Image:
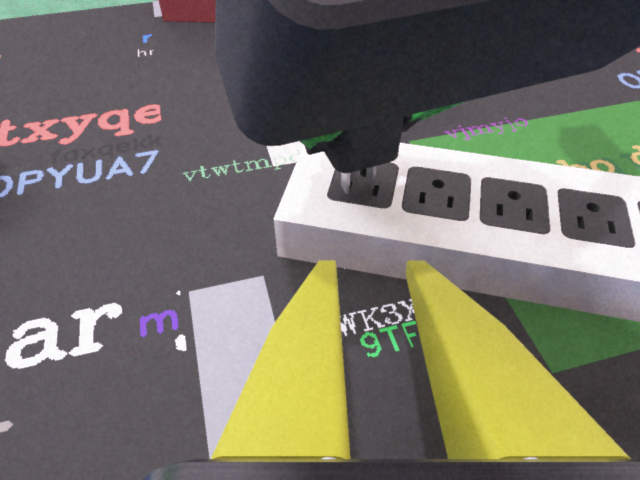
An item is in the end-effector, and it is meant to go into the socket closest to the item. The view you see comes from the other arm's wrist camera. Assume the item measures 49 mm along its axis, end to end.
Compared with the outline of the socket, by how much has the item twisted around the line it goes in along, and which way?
Anticlockwise, 34°.
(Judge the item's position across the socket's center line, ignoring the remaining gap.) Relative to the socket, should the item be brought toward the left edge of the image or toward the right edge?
It should be brought toward the right edge.
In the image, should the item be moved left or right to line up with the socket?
Right
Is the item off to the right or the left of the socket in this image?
The left
